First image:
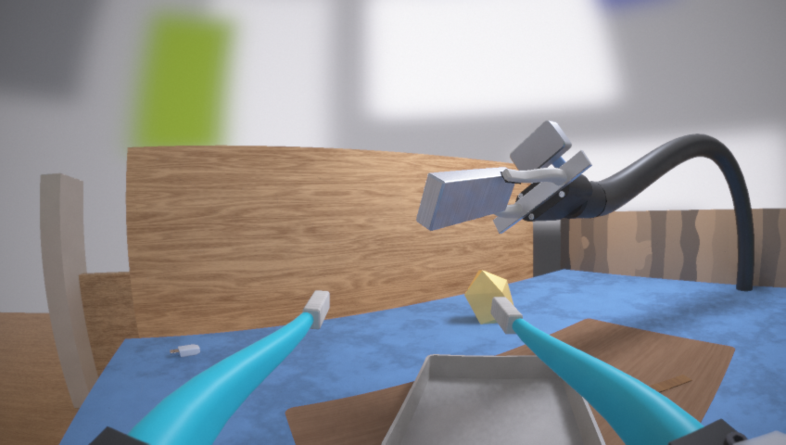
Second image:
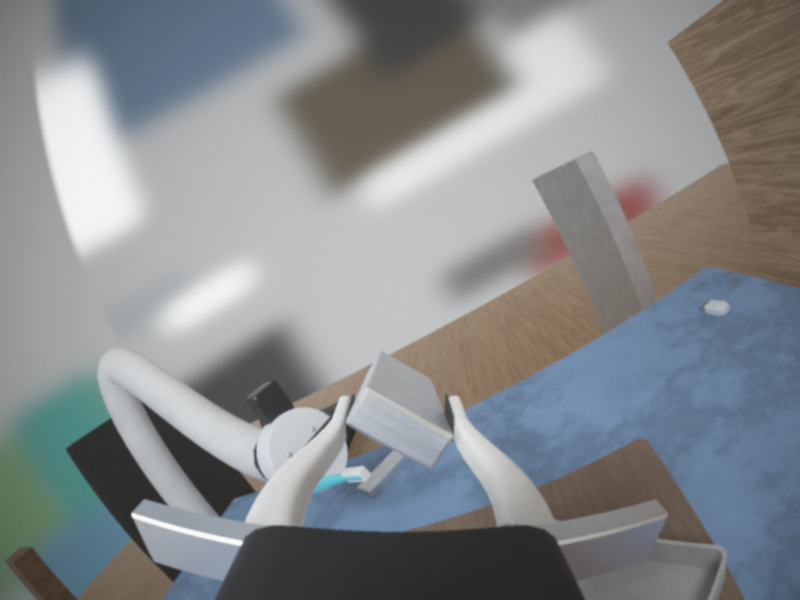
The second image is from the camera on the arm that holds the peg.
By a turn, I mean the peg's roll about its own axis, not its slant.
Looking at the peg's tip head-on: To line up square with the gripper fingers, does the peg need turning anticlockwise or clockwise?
Clockwise
